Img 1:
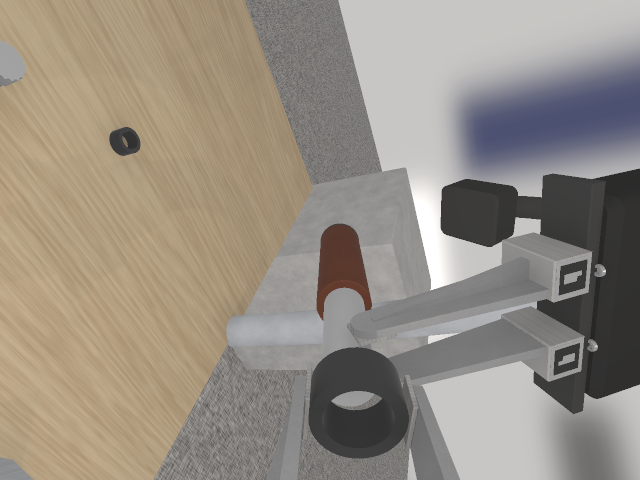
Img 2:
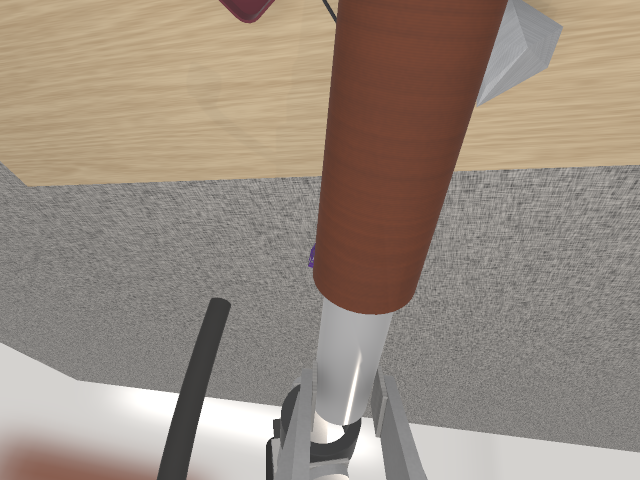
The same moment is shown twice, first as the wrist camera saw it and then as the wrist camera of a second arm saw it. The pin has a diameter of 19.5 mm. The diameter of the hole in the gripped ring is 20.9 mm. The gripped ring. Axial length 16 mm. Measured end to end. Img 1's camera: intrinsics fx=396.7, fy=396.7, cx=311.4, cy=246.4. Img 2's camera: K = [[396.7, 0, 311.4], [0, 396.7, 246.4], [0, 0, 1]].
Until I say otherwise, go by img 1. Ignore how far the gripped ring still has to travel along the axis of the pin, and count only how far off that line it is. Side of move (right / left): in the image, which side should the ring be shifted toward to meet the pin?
Left
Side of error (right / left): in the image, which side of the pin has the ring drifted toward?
Right
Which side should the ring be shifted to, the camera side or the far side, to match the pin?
The far side, 5.7 mm.
